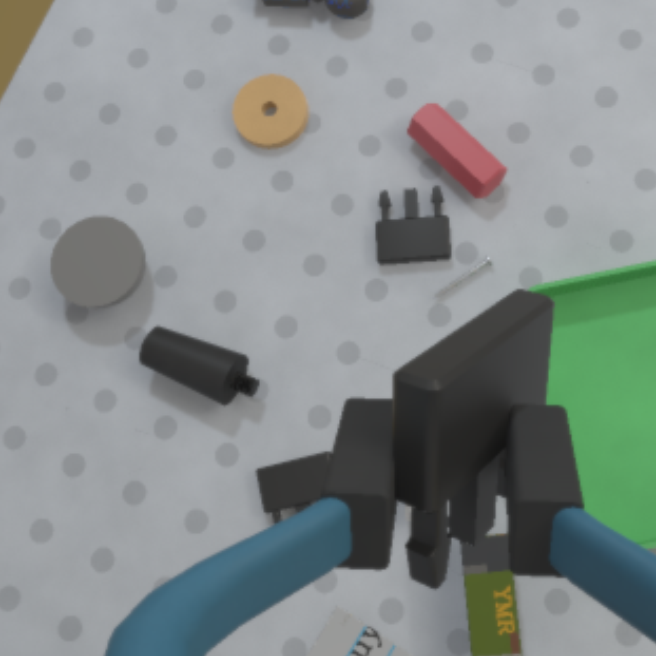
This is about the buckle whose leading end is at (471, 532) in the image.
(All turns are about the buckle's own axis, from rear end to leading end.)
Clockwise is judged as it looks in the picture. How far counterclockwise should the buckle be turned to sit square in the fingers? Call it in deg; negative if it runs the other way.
30
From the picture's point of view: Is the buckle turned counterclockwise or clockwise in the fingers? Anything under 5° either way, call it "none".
Clockwise
